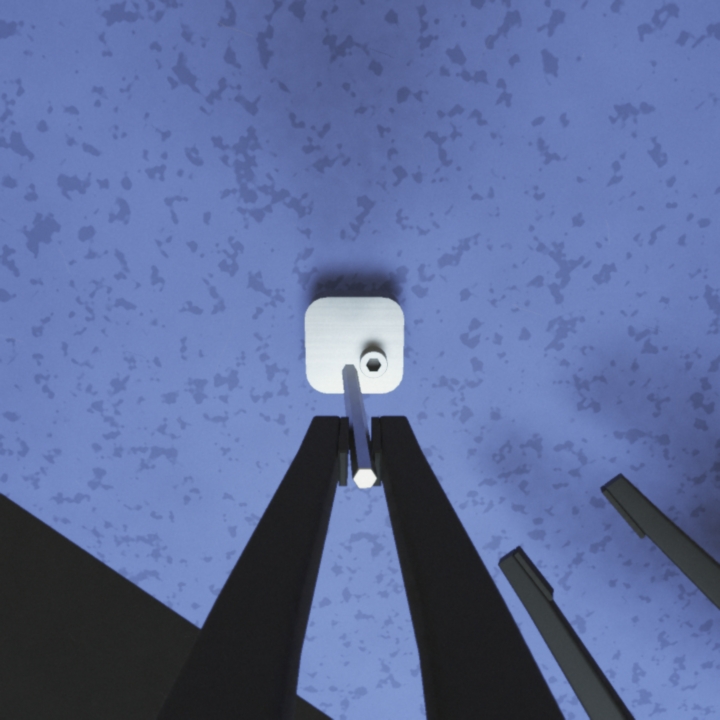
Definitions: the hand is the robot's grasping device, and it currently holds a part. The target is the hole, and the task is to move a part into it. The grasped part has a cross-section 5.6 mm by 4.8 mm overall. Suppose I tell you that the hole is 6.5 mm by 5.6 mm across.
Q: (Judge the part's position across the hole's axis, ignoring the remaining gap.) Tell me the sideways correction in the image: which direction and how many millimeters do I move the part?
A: Right, 9 mm
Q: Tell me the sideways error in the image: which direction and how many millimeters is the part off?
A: Left, 9 mm
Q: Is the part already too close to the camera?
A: Yes
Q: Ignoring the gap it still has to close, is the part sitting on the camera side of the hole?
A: Yes
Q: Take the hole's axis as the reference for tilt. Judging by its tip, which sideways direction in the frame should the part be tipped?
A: Right
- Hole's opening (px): (373, 365)
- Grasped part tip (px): (349, 370)
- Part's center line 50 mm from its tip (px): (358, 430)
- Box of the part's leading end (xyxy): [341, 363, 357, 377]
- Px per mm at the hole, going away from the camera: 2.5
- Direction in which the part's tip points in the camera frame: [-0.06, -0.30, 0.95]
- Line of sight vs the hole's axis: 18.1°
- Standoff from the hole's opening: 23 mm
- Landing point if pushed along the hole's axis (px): (350, 350)
